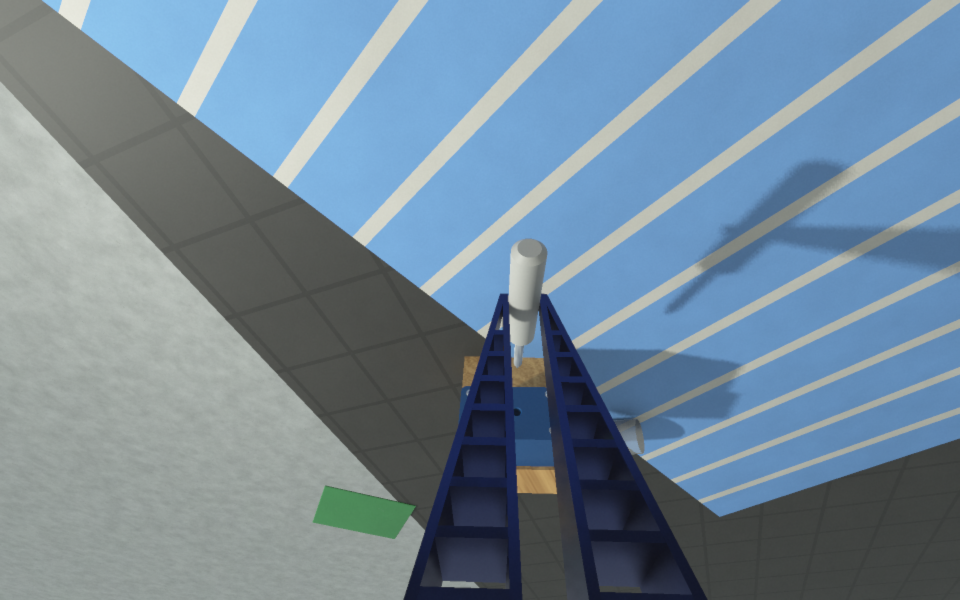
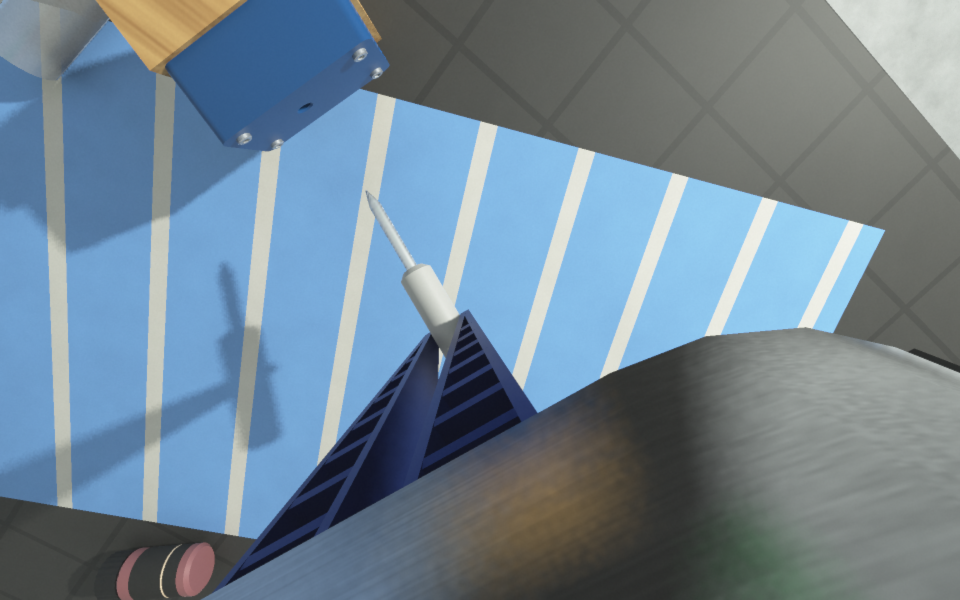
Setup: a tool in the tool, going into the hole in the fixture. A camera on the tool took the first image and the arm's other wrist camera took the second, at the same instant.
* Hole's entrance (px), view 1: [516, 411]
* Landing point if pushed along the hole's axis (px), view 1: [514, 408]
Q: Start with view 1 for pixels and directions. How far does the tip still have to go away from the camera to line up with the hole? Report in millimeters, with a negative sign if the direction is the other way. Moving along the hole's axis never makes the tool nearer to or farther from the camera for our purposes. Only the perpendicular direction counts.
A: -2.1
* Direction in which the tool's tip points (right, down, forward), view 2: [-0.51, -0.85, 0.07]
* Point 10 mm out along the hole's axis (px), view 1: [517, 399]
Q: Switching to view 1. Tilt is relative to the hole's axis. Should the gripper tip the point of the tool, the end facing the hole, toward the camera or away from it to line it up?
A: Toward the camera
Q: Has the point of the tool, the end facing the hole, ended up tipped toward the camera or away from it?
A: Away from it
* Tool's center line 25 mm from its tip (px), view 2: [401, 250]
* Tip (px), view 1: [517, 367]
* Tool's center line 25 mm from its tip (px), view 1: [519, 344]
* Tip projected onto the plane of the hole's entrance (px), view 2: [309, 107]
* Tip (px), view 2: [366, 190]
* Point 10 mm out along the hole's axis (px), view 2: [324, 135]
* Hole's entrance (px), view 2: [305, 108]
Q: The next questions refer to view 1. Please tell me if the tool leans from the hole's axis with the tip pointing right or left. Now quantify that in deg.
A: 1° left
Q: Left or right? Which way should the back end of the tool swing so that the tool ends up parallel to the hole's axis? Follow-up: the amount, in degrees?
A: 1° left
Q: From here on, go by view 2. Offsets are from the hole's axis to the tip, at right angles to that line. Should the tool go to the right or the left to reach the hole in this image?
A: The left
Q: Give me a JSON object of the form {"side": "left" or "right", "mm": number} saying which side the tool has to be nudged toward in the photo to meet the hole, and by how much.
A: {"side": "left", "mm": 1.2}
